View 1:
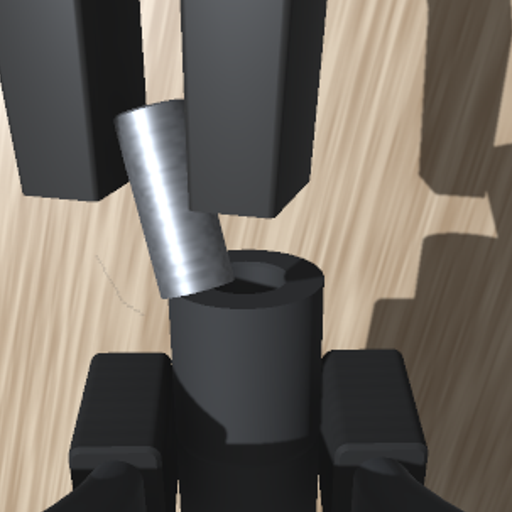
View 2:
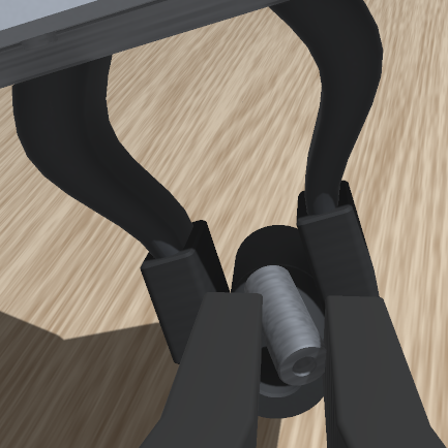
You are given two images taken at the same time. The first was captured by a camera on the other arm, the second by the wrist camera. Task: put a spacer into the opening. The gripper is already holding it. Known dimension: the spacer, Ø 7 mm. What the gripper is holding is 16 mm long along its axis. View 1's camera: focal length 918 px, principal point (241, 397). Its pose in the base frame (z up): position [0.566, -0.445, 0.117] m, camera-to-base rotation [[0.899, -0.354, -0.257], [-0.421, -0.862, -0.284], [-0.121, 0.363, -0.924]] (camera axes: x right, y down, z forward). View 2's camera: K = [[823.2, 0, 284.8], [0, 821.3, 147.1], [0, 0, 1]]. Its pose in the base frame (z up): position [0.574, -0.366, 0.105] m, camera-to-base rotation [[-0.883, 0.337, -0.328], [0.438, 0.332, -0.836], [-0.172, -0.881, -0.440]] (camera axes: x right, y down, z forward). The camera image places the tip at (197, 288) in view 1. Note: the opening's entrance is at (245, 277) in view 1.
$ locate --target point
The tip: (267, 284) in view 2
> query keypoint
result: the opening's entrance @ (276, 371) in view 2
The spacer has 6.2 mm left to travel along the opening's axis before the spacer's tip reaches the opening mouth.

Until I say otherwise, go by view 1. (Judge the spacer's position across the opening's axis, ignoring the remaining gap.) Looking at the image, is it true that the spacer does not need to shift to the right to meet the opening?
No
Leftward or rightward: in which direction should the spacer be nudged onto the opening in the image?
Rightward
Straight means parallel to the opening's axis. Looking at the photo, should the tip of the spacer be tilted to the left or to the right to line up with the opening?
To the left.
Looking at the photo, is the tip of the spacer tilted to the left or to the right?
To the right.
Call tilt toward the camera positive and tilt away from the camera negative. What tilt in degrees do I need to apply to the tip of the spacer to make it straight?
-18°
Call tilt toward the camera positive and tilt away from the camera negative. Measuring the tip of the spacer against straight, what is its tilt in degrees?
+18°
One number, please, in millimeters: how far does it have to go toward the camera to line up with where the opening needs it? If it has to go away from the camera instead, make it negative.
-17.8 mm
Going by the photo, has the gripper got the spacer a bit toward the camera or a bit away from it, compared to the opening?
A bit toward the camera, 17.8 mm.
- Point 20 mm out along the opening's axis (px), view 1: (243, 93)
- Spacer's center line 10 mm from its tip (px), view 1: (169, 180)
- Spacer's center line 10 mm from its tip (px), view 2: (289, 332)
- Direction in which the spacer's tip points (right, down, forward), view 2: [-0.30, -0.49, 0.82]
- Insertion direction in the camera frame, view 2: [0.00, -0.32, 0.95]
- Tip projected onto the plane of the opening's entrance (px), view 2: (268, 265)
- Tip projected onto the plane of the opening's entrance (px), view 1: (200, 348)
